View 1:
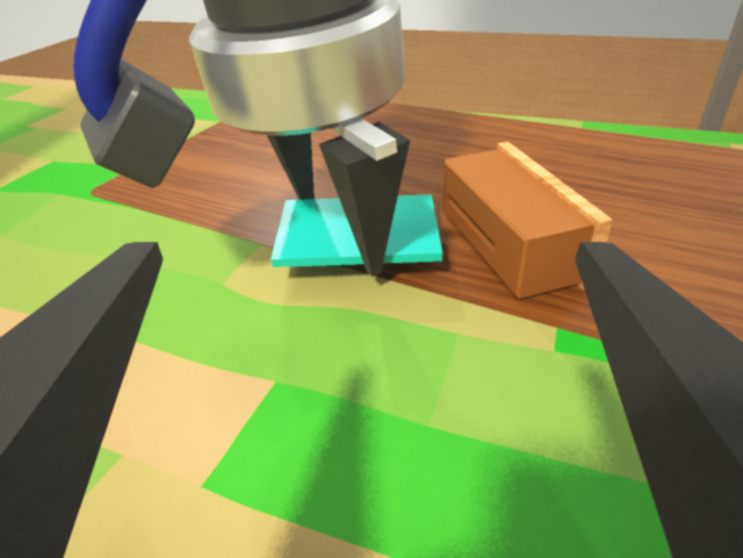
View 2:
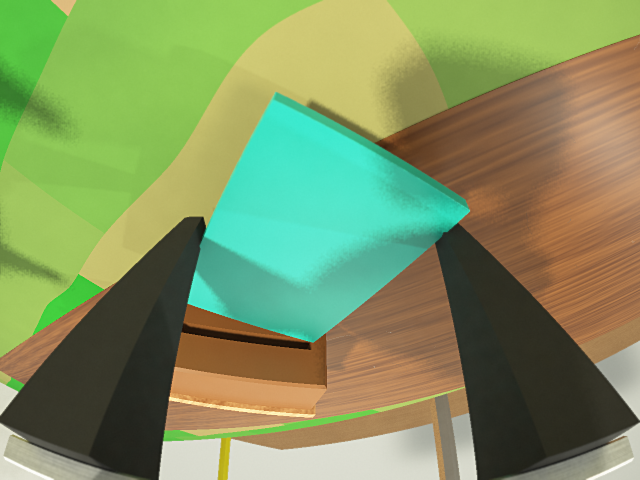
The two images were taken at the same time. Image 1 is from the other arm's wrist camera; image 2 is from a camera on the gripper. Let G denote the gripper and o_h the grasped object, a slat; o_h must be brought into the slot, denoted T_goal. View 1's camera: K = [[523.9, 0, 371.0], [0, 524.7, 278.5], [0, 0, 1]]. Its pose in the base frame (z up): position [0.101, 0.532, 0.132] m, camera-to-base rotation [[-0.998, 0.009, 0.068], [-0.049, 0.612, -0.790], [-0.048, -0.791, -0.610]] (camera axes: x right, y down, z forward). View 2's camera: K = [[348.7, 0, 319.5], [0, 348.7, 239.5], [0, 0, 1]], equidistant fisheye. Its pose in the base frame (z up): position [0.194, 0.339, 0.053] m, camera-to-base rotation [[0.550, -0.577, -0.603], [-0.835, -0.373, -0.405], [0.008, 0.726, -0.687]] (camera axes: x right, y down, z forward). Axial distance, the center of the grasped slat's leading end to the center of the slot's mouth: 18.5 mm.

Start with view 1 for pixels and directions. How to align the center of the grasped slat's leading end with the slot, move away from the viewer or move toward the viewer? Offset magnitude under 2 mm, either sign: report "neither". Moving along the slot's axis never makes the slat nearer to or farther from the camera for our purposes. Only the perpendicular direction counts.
neither
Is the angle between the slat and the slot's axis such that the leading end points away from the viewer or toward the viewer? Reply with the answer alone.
toward
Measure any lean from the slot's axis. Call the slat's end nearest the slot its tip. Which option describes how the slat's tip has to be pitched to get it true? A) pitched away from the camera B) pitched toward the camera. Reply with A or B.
A
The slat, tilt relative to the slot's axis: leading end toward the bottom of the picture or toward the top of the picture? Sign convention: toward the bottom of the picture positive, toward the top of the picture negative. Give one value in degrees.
10
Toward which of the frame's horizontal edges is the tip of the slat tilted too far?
Toward the bottom edge
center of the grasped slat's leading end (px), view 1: (436, 225)
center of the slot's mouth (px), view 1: (469, 220)
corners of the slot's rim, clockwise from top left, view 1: (447, 192), (494, 244), (493, 252), (447, 200)
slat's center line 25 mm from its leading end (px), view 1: (388, 227)
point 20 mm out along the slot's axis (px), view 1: (433, 228)
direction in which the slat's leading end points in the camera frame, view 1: [1.00, -0.04, -0.03]
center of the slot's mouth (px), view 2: (246, 337)
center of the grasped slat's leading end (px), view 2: (248, 318)
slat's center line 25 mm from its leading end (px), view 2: (276, 285)
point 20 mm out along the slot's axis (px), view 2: (249, 313)
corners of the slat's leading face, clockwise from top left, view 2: (179, 289), (313, 332), (313, 342), (176, 300)
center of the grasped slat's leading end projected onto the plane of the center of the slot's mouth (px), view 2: (246, 340)
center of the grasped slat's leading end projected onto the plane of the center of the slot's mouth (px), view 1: (469, 218)
